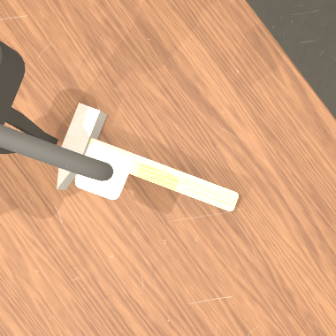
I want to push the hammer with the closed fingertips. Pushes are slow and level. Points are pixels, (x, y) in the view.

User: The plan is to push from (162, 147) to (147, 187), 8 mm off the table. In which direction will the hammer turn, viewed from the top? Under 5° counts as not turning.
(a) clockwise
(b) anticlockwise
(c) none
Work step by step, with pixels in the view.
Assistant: In the view, it goes mostly down.
The center of mass is at (89, 144).
The push's line passes right of the center of mass.
Pushing down, right of the center of mass, turns it clockwise.
Answer: a
